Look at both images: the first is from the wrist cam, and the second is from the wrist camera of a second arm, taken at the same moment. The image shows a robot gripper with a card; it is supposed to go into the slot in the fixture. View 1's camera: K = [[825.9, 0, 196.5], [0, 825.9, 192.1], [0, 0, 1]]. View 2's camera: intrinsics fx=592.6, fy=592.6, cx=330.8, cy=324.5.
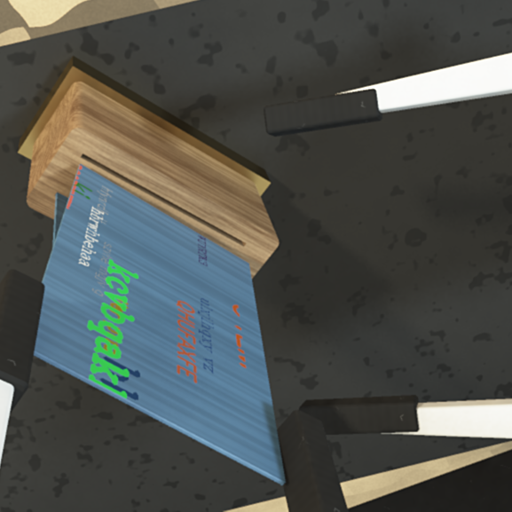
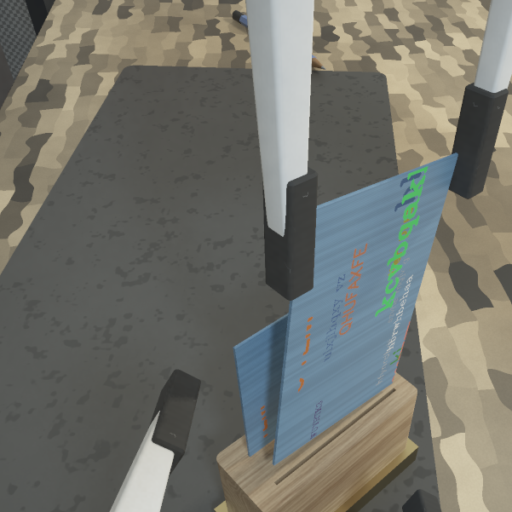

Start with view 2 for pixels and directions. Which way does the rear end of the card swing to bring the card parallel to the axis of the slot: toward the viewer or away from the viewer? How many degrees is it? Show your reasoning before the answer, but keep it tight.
Leading end at (337, 420)
50 mm back along its center line: (362, 301)
If it were straight, that would be at (343, 310)
The difference has a component of 12.0 px away from the viewer
At about 2.64 px/mm, that's 12.0 / 2.64 = 4.5 mm
Its rear end leans asin(4.5 / 50) = 5° that way, so its leading end points toward the viewer
Answer: Toward, 5°
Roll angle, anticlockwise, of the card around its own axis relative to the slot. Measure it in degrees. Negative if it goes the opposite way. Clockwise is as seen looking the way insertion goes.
1
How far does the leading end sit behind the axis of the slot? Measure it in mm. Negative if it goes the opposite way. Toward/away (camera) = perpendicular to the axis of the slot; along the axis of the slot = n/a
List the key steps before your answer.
View 2: leading end at (337, 420), slot at (339, 433)
View 1: leading end at (166, 215), slot at (166, 202)
Let g be the gap along the axis, d the offset away from view 2's camera, and s the offset to the right in view 2
s ≈ -0.9 mm
In view 2 it looks 4.0 mm out along the axis: 0.55 g + 0.83 d = 4.0
In view 1 it looks -0.9 mm across the axis (right is positive): -1.0 d = -0.9
Solving: g = 5.9 mm, d = 0.9 mm
Answer: 0.9
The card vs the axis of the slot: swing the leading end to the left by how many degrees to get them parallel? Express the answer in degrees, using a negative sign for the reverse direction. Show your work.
Leading end at (337, 420)
50 mm back along its center line: (362, 301)
If it were straight, that would be at (343, 310)
The difference has a component of 18.7 px to the right
At about 3.78 px/mm, that's 18.7 / 3.78 = 4.9 mm
Its rear end leans asin(4.9 / 50) = 6° that way, so its leading end points to the left
Answer: -6
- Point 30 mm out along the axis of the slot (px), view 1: (178, 259)
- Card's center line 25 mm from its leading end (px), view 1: (164, 258)
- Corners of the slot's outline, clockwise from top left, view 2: (276, 480), (391, 389), (394, 391), (279, 483)
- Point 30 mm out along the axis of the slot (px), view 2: (342, 375)
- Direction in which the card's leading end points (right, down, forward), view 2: [-0.13, 0.74, 0.65]
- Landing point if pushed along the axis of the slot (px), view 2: (336, 430)
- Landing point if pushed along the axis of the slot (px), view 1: (164, 205)
